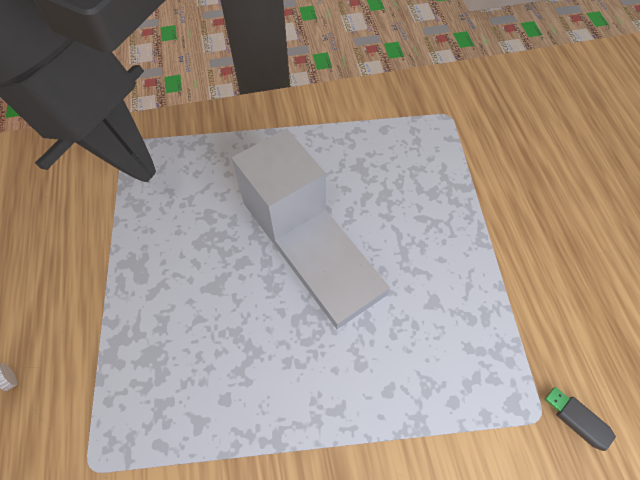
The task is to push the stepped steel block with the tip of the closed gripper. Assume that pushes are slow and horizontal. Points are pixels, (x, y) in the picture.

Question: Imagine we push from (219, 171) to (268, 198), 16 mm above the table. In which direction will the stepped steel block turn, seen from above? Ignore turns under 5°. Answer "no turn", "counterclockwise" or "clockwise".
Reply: no turn
